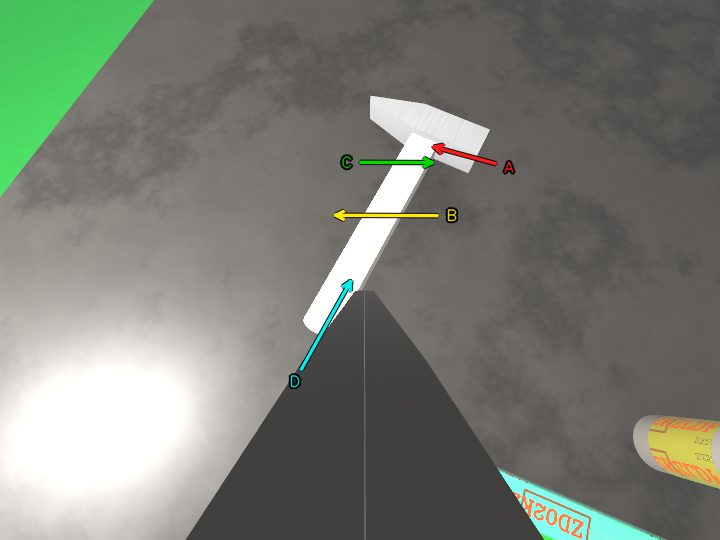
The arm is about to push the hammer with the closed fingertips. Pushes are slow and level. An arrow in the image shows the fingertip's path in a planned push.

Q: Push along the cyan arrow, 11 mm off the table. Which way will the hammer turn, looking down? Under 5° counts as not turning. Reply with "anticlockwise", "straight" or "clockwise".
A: straight
